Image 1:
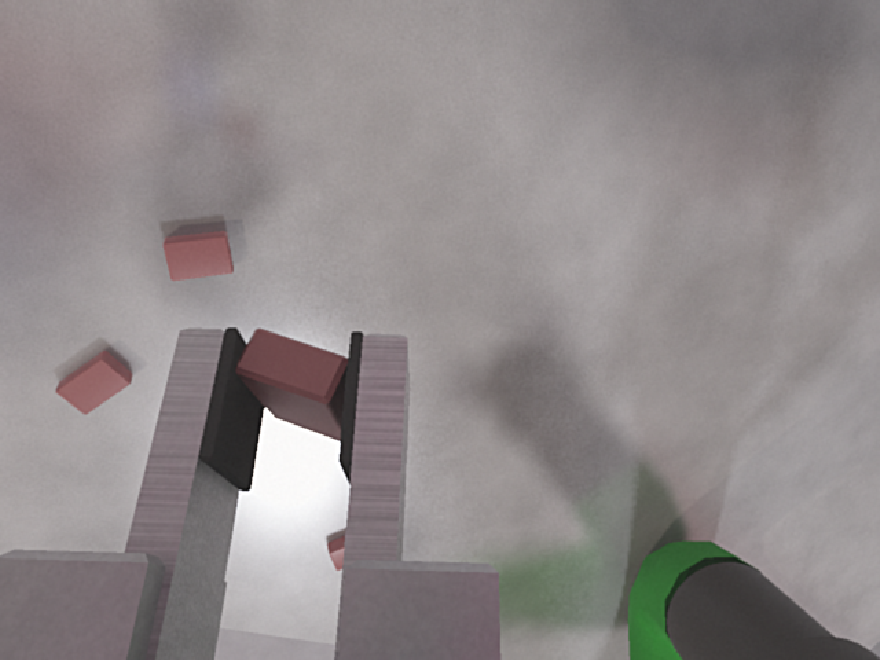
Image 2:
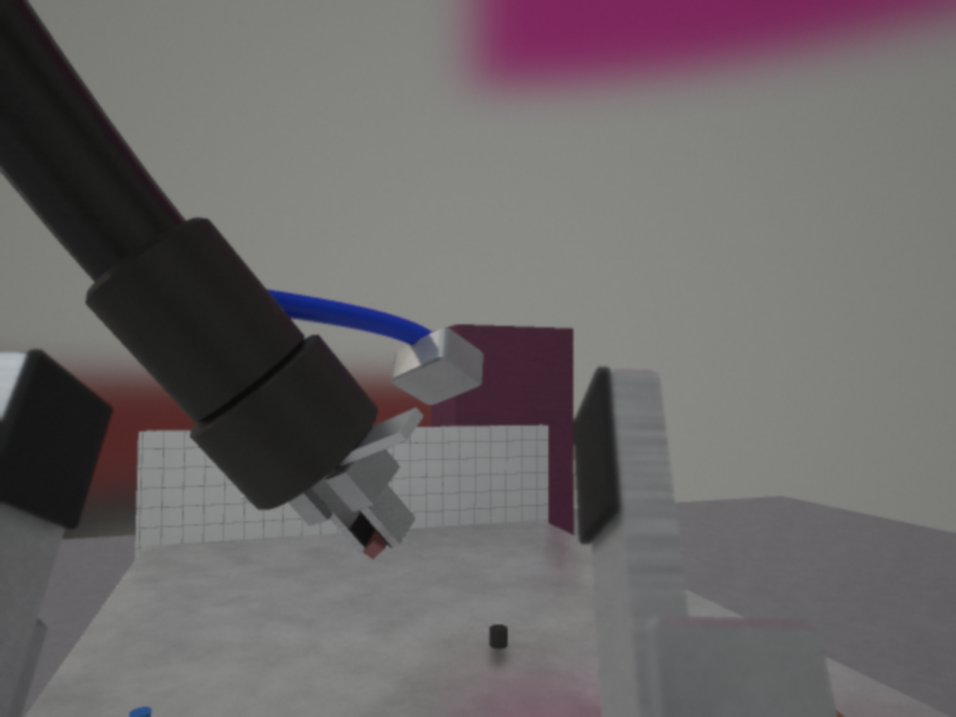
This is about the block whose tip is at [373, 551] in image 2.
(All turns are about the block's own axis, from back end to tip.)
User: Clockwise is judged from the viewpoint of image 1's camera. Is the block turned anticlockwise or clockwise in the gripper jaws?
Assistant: clockwise
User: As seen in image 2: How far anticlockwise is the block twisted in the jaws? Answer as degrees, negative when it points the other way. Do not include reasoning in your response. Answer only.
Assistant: +19
